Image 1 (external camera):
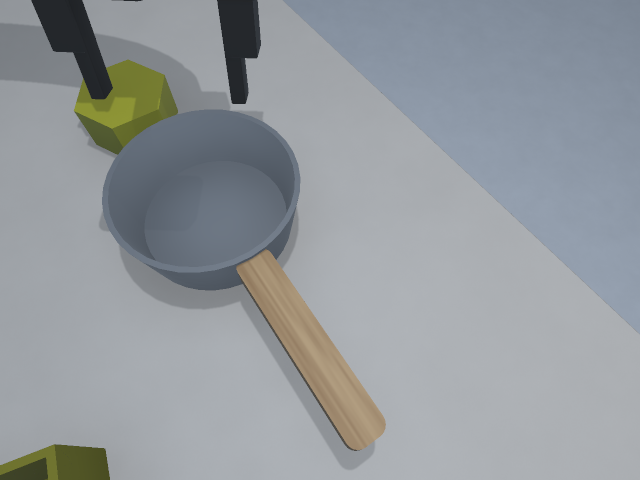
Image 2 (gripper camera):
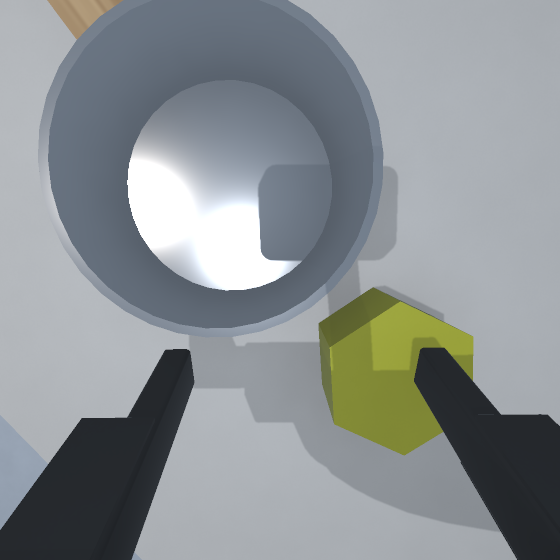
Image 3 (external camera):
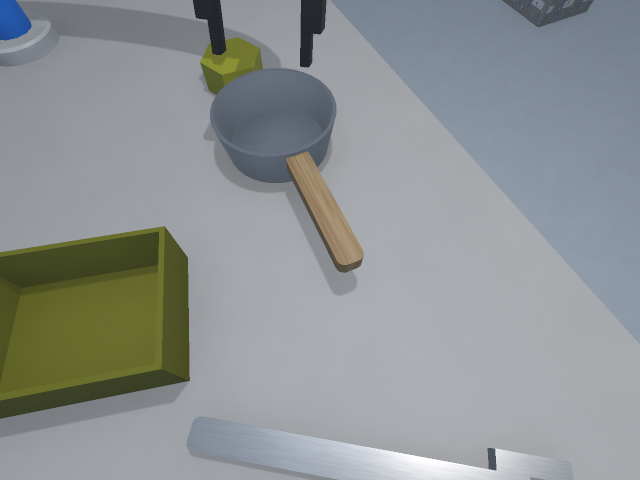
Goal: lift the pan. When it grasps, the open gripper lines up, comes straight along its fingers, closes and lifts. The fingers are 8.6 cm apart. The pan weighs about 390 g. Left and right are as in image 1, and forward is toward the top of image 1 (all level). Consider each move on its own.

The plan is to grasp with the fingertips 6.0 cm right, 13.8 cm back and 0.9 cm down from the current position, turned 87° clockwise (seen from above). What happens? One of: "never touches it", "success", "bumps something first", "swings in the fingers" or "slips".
swings in the fingers

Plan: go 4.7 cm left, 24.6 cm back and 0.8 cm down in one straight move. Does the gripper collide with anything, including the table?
Yes
